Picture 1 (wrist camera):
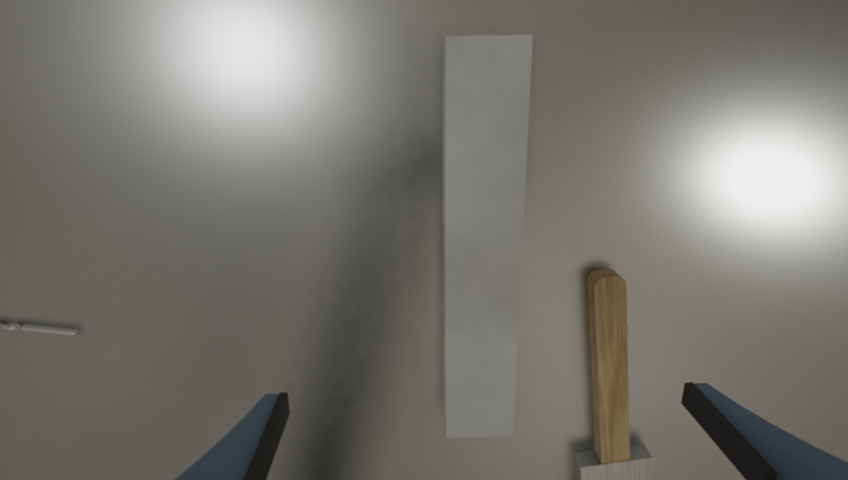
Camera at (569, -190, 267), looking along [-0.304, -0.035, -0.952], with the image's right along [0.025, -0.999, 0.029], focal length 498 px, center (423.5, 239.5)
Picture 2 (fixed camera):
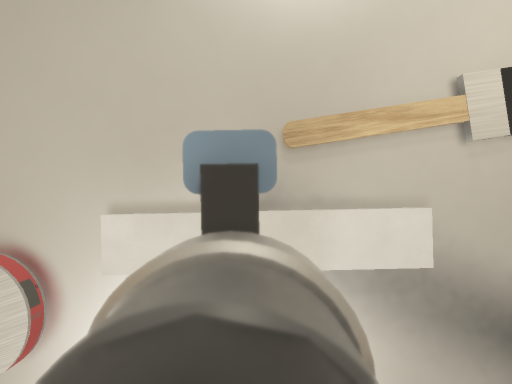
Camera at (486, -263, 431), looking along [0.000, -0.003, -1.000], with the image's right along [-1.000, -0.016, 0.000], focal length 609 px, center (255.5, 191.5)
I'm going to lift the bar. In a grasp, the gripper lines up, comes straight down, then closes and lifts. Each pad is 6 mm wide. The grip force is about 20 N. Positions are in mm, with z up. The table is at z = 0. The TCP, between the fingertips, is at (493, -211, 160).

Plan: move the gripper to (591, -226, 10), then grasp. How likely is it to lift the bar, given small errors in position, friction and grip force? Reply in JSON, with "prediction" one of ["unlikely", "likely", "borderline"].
{"prediction": "borderline"}

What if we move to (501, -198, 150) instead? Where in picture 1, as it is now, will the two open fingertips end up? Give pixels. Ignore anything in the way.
(247, 355) and (622, 346)

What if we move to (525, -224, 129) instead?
(353, 243) and (693, 237)

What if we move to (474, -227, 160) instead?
(354, 462) and (727, 451)

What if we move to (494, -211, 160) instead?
(289, 400) and (682, 390)

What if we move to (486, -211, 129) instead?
(312, 361) and (627, 354)

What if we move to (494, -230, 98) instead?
(379, 298) and (647, 292)

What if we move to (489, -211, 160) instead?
(290, 416) and (678, 405)
